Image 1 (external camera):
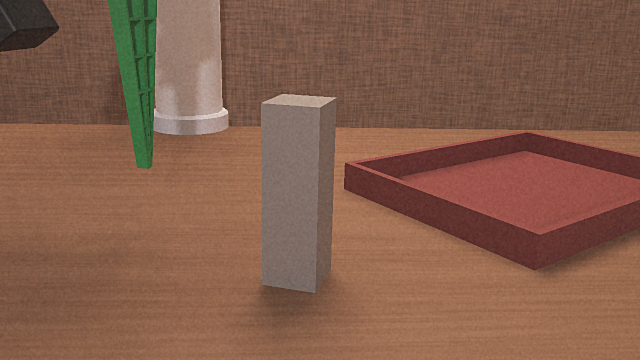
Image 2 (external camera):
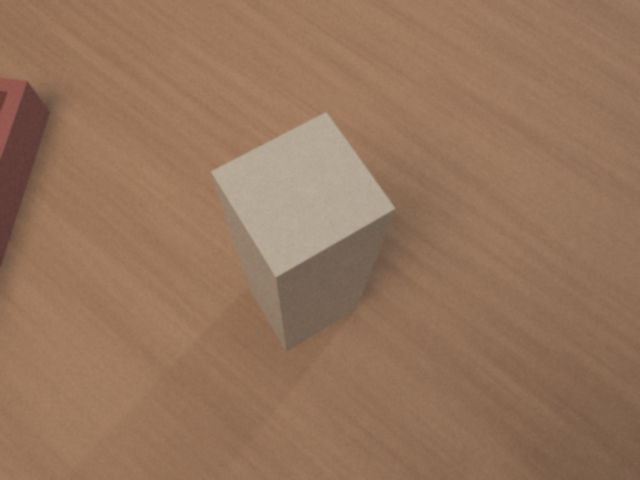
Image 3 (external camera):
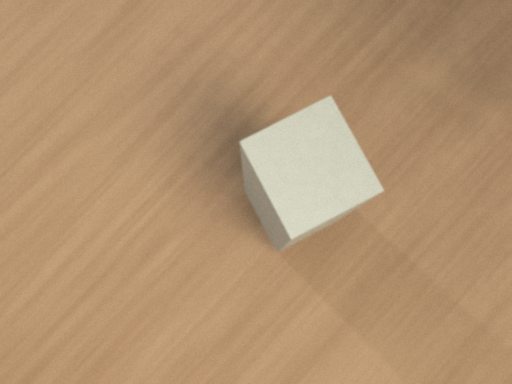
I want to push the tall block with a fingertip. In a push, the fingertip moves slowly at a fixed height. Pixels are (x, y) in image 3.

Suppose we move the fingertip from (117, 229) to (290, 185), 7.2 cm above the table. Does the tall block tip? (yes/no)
yes
